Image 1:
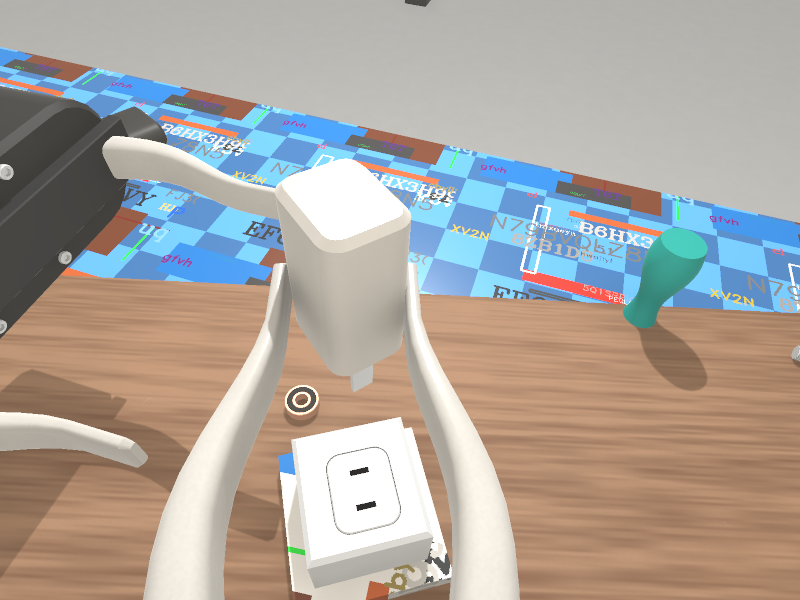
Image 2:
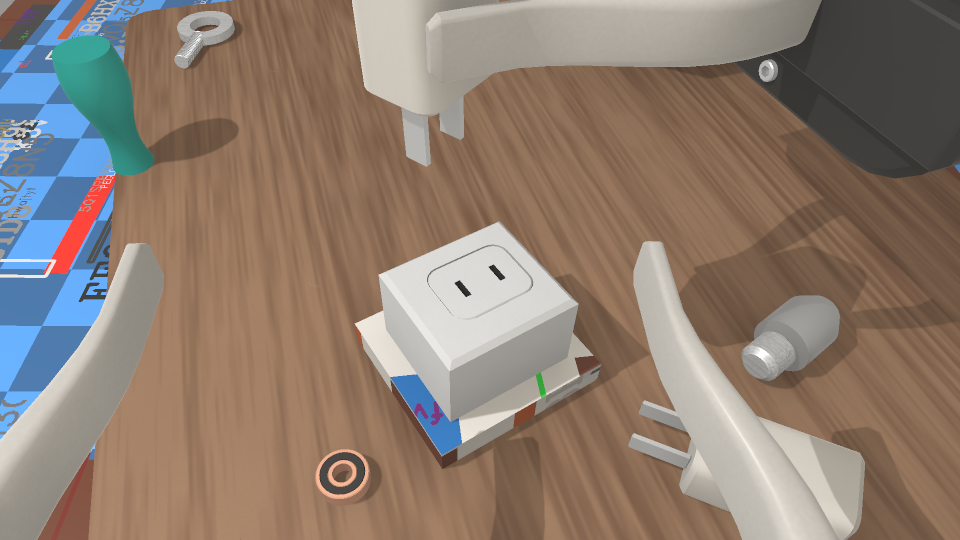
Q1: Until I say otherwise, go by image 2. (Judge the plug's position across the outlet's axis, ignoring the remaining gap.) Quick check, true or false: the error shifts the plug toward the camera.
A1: True

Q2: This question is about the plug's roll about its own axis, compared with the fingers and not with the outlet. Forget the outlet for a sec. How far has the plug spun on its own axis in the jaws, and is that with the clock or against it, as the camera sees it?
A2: 31.5 degrees against the clock

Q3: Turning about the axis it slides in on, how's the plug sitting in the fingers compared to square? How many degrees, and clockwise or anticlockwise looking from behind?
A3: 31.5 degrees anticlockwise

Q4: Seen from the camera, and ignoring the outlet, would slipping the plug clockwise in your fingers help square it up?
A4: Yes

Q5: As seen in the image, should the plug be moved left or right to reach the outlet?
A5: Right

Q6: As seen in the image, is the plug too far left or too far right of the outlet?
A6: Too far left

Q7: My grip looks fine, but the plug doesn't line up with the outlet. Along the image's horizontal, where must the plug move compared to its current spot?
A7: To the right of it.

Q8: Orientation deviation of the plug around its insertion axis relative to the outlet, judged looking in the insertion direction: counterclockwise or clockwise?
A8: counterclockwise

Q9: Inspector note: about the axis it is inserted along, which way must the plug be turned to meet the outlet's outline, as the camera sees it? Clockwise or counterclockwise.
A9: clockwise

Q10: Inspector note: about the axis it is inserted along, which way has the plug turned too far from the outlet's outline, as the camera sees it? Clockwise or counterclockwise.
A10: counterclockwise
